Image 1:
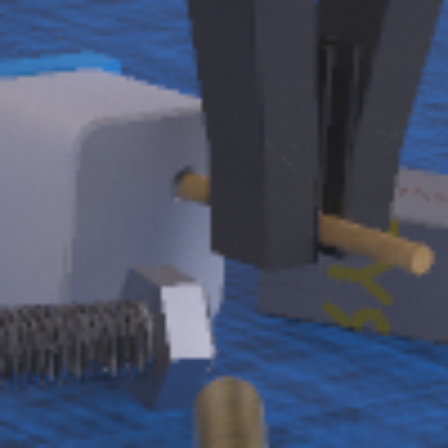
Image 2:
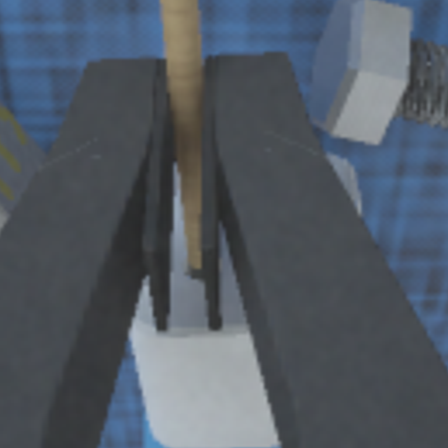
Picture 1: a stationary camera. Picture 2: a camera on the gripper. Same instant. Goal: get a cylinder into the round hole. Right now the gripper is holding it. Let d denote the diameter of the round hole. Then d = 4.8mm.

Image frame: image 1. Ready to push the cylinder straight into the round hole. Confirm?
Yes. It's lined up and straight, so guide it straight in.
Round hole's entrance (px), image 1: (185, 184)
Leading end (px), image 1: (190, 186)
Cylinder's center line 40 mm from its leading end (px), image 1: (377, 246)
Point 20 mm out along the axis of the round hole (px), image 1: (275, 213)
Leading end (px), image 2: (202, 258)
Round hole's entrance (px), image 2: (202, 265)
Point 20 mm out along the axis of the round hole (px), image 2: (191, 154)
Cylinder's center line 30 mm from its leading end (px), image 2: (185, 80)
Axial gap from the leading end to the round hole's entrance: 0.0014 m
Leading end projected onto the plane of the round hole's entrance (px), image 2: (203, 265)
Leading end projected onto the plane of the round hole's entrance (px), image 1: (184, 184)
